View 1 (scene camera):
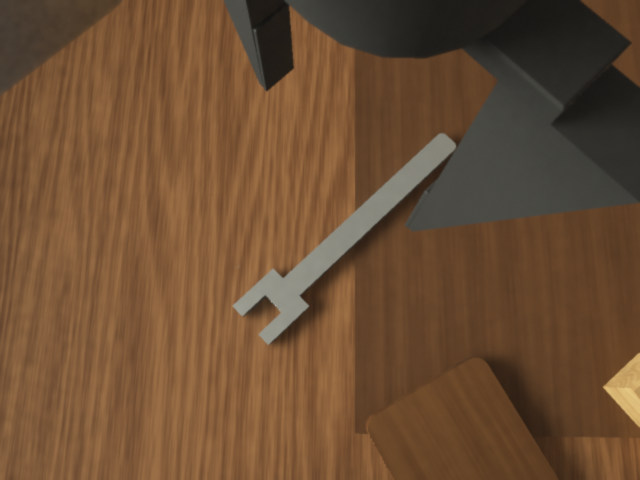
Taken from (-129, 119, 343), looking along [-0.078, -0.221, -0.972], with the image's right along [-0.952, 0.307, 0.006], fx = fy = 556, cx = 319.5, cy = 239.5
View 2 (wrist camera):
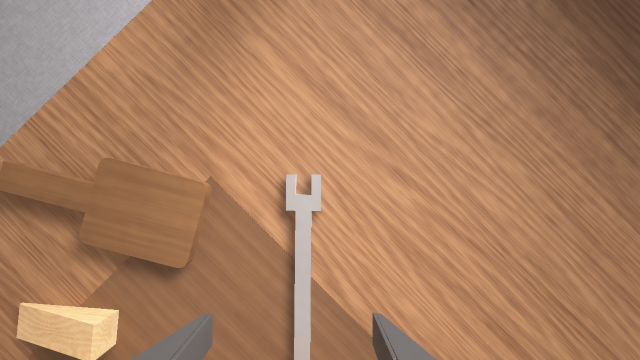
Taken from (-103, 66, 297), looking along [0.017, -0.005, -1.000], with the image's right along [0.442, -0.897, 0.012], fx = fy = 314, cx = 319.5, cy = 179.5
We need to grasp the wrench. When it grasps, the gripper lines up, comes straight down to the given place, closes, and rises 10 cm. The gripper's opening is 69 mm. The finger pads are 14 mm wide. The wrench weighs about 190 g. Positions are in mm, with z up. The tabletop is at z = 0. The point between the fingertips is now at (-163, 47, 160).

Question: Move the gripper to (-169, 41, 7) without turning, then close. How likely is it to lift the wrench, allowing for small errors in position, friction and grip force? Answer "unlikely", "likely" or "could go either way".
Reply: could go either way

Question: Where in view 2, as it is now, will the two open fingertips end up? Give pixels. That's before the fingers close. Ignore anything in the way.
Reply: (270, 261) and (345, 261)
